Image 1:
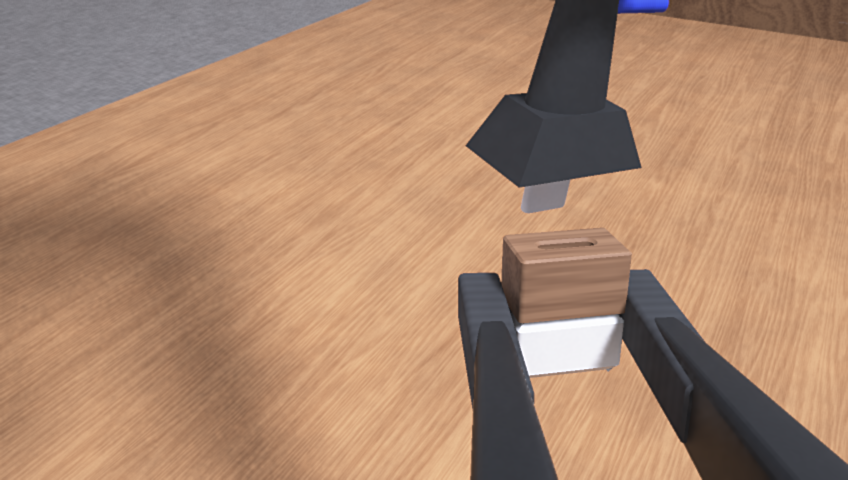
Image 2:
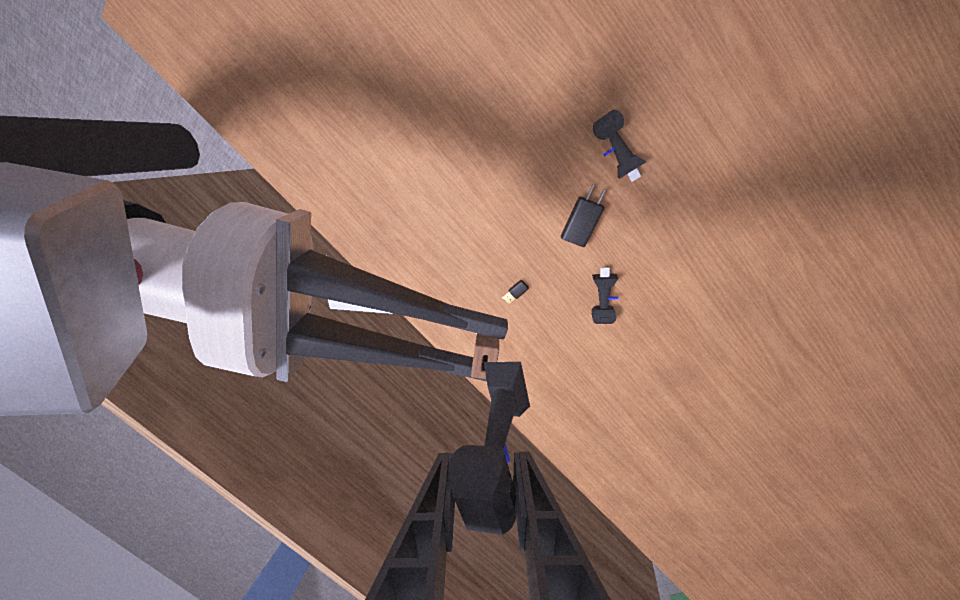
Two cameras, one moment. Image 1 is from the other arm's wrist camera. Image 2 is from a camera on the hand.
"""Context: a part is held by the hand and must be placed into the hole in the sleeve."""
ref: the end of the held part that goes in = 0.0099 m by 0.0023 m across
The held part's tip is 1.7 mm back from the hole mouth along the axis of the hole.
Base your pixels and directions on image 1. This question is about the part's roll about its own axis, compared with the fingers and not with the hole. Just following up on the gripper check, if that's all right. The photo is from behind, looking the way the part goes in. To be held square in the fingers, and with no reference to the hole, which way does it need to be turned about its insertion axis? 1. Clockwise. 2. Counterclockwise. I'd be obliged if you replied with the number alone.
1

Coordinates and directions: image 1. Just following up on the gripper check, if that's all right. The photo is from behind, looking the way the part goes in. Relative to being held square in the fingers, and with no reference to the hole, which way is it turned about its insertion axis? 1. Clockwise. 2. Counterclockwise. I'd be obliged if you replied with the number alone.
2

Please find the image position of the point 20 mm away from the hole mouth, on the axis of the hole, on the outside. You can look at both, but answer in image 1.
[574, 130]

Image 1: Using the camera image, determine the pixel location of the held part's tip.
[542, 207]

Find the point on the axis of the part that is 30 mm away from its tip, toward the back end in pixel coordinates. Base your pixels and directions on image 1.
[576, 51]

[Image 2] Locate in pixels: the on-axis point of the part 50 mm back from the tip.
[490, 461]

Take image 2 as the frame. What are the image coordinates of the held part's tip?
[511, 369]

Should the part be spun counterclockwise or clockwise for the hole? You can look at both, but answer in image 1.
Clockwise

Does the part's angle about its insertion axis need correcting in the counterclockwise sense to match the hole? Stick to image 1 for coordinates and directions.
No.

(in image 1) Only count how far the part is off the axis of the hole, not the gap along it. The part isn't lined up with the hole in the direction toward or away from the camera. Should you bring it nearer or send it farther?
Nearer

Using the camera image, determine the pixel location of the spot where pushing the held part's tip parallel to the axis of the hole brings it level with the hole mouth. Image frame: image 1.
[542, 216]

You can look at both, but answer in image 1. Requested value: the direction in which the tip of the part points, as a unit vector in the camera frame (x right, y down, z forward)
[-0.11, 0.86, 0.50]

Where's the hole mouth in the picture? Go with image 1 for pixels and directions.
[566, 243]

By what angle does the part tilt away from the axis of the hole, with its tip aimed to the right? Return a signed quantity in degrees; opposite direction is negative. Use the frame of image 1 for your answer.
-8

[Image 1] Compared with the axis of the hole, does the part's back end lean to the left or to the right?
right

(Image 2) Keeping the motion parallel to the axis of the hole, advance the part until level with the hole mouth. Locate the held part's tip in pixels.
[511, 367]

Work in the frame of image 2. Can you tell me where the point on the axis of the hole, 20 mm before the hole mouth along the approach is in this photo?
[482, 391]

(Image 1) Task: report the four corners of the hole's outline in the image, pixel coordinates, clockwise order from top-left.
[535, 242], [590, 238], [596, 244], [540, 248]

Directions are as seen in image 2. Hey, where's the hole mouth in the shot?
[484, 363]

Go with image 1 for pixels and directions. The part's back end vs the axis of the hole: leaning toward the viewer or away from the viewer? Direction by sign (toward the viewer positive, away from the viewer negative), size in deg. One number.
6

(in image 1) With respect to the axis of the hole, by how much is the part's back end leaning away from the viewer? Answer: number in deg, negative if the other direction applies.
-6
